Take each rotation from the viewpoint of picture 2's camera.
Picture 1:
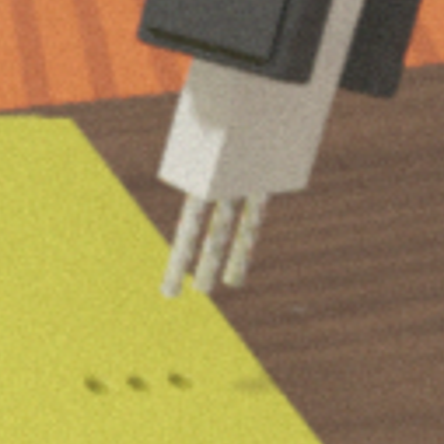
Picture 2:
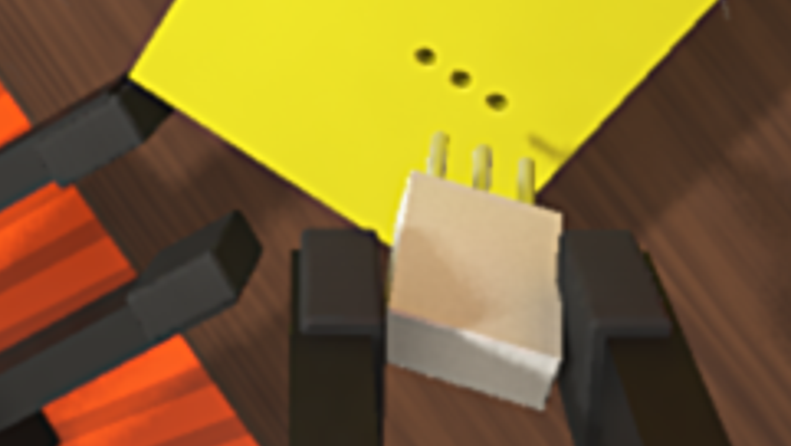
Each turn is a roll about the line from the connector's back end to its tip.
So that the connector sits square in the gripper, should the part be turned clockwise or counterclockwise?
counterclockwise
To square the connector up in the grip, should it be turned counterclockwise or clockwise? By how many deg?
counterclockwise, 12°
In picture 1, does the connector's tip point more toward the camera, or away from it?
away
